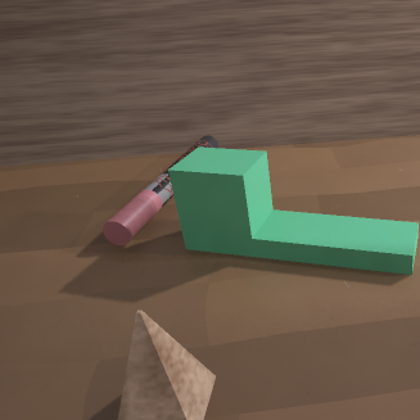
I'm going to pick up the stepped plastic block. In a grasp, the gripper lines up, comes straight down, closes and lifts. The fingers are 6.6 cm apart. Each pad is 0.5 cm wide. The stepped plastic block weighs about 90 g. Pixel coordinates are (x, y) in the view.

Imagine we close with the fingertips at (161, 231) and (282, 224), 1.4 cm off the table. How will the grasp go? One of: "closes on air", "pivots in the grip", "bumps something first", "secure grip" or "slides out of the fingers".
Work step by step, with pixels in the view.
Way in: clear.
The fingers overlap it by 3.5 cm from their tips.
Width at the pads: 4.4 cm
Once gripped, the pads press on it about 10° from head-on.
Weight: about 90 g
Center of mass: (262, 213), 2.8 cm horizontally from the middle of where it's gripped
The pads can hold that.
Answer: secure grip
